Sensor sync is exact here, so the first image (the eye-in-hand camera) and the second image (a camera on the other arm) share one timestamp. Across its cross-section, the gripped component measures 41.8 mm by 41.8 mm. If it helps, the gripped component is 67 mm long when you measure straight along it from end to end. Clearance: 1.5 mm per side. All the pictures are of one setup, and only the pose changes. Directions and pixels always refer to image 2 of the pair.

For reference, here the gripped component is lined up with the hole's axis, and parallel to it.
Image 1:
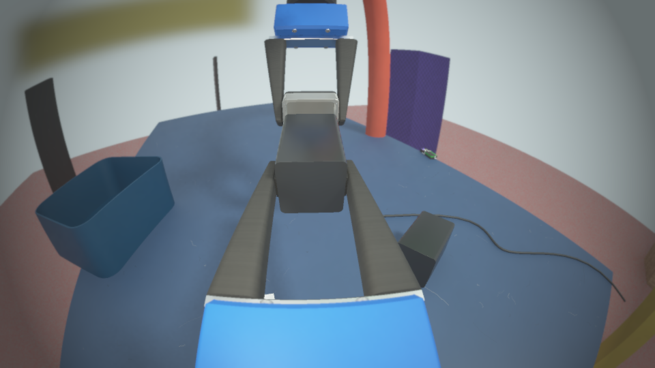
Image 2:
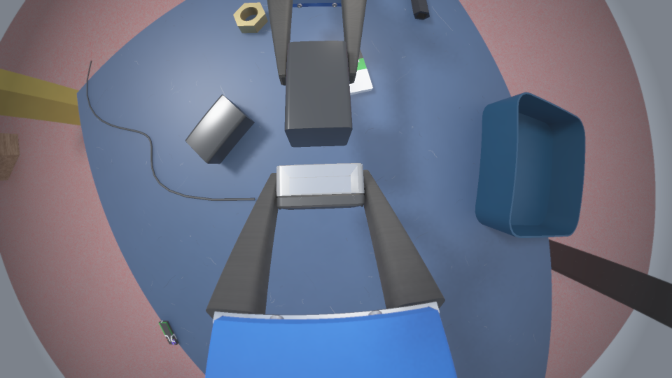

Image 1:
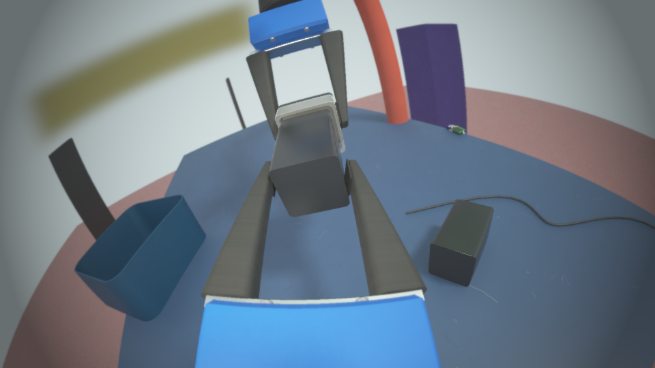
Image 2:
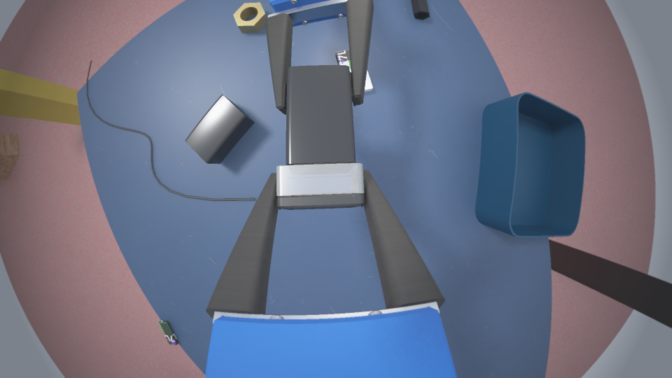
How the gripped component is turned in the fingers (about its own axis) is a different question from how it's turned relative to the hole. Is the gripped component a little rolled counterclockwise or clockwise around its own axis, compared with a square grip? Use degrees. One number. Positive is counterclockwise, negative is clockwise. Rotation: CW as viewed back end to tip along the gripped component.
15.3
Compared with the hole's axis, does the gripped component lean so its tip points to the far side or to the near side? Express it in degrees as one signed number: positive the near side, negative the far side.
0.0
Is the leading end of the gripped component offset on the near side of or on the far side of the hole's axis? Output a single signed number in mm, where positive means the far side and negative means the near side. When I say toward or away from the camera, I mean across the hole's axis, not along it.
0.7
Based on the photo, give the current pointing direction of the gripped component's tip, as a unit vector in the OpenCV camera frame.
[0.04, 0.99, -0.10]
